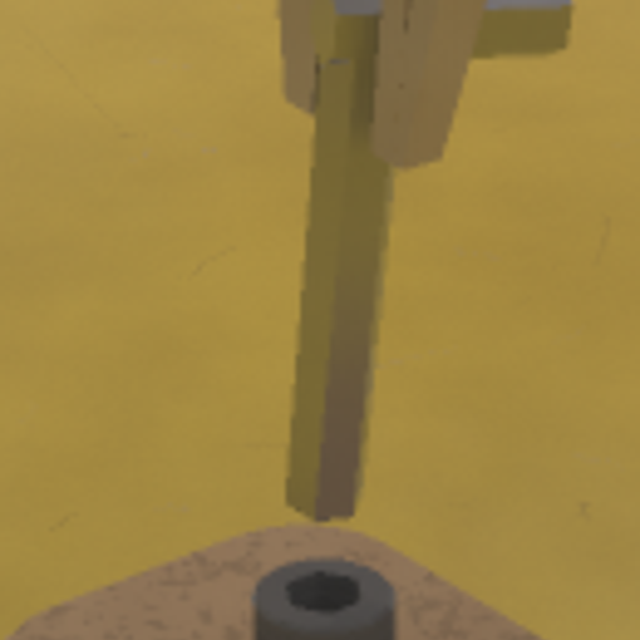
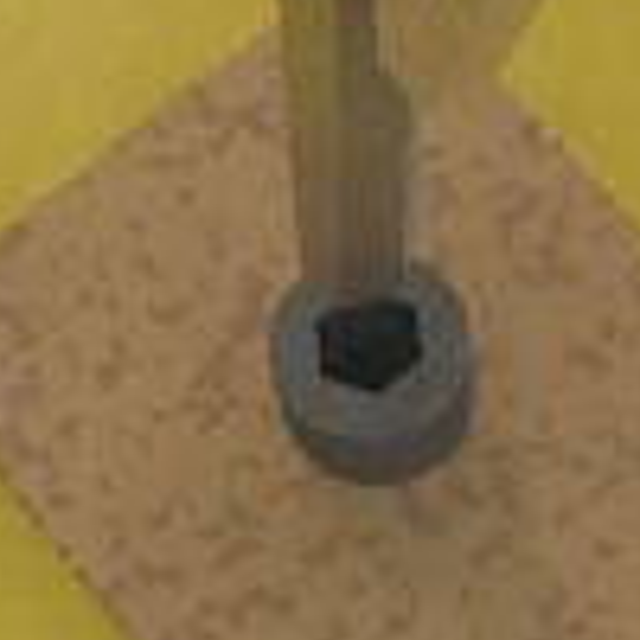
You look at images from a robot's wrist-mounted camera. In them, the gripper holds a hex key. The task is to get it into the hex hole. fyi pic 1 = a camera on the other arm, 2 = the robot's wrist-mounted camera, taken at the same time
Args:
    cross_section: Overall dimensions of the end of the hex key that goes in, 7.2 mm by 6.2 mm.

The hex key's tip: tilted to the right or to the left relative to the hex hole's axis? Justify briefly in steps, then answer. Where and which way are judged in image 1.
Tip at (323, 503)
30 mm back along its center line: (351, 195)
If it were straight, that would be at (322, 182)
The difference has a component of 28.3 px to the right
At about 12.26 px/mm, that's 28.3 / 12.26 = 2.3 mm
Its tail end leans asin(2.3 / 30) = 4° that way, so its tip points to the left
So: left

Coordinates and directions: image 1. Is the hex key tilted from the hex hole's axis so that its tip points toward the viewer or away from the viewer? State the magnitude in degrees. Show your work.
Tip at (323, 503)
30 mm back along its center line: (351, 195)
If it were straight, that would be at (322, 182)
The difference has a component of 11.0 px toward the viewer
At about 4.52 px/mm, that's 11.0 / 4.52 = 2.4 mm
Its tail end leans asin(2.4 / 30) = 5° that way, so its tip points away from the viewer
So: away, 5°

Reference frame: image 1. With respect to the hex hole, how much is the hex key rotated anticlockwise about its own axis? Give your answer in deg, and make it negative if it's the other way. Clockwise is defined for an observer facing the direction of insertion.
-22

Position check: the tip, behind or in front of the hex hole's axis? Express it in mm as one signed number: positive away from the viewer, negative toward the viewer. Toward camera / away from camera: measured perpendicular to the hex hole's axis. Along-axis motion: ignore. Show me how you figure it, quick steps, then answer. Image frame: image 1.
Image 1: tip at (323, 503), hex hole at (324, 592)
Image 2: tip at (357, 256), hex hole at (368, 340)
Let g be the gap along the axis, d the offset away from image 1's camera, and s the offset to the right in image 1
s ≈ -0.1 mm
In image 1 it looks 7.9 mm out along the axis: 0.86 g + 0.51 d = 7.9
In image 2 it looks 5.1 mm out along the axis: 0.39 g + 0.9 d - 0.16 s = 5.1
Solving: g = 7.9 mm, d = 2.2 mm
So: 2.2

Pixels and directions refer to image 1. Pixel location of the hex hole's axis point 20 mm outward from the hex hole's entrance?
(323, 390)

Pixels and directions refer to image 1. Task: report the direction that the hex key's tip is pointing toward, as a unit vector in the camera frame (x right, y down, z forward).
[-0.08, 0.80, 0.60]

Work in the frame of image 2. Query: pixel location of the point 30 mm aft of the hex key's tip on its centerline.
(354, 32)

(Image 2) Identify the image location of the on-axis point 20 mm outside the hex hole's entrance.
(340, 198)

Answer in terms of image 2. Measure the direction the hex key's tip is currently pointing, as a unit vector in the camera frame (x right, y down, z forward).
[0.03, 0.19, 0.98]

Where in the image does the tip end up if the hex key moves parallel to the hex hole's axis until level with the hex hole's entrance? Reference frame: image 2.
(367, 308)

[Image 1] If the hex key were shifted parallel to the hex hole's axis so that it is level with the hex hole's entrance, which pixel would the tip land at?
(323, 579)
